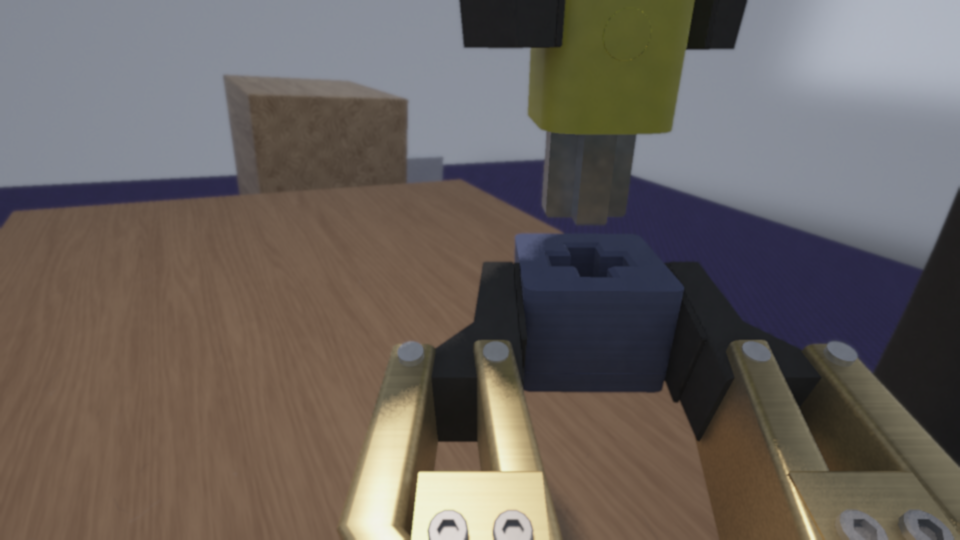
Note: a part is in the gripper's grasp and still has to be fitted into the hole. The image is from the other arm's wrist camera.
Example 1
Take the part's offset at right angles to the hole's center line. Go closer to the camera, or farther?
Farther.
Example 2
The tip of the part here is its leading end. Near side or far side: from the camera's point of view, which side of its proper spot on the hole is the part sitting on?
Near side
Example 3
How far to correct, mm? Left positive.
-2.6 mm
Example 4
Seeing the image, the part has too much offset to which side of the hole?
The left
